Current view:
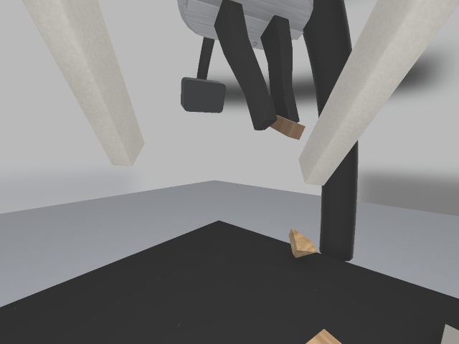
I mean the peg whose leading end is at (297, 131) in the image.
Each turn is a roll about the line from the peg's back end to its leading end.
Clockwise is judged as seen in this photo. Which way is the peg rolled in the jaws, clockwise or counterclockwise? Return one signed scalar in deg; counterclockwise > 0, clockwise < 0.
-11
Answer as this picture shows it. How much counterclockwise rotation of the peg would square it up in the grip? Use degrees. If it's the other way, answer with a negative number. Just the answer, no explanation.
11
